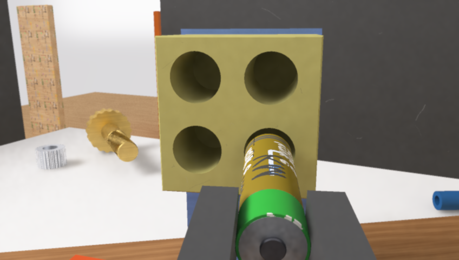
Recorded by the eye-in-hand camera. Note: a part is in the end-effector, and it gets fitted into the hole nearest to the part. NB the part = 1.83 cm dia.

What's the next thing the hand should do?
Tilt the part's back end 5° to the left, pivoting on its tip. Then guide it straight in.

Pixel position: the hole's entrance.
[269, 152]

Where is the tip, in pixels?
[268, 155]

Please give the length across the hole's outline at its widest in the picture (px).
52

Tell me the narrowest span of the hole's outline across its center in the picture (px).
49

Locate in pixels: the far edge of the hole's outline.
[264, 176]

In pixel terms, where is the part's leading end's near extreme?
[272, 133]

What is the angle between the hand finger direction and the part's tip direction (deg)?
0

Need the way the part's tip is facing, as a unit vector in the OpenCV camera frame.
[0.07, -0.28, 0.96]

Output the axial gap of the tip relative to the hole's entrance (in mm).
3.0

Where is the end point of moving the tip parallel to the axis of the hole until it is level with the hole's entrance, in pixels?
[268, 153]

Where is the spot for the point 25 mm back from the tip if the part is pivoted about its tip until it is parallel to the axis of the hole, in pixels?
[263, 178]

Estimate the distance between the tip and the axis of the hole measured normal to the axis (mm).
0.4
